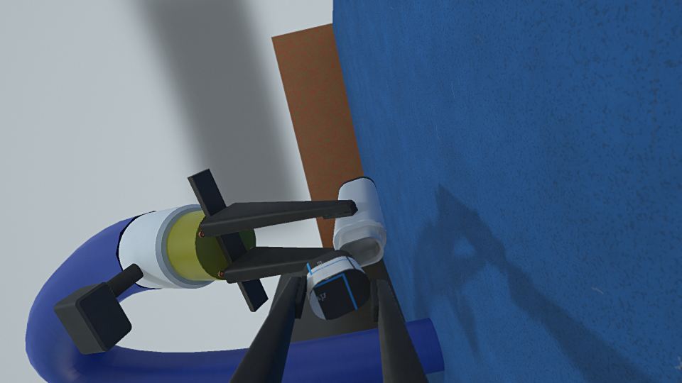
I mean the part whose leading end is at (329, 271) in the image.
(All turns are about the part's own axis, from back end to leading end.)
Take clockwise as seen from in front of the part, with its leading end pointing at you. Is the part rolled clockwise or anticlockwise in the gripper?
clockwise
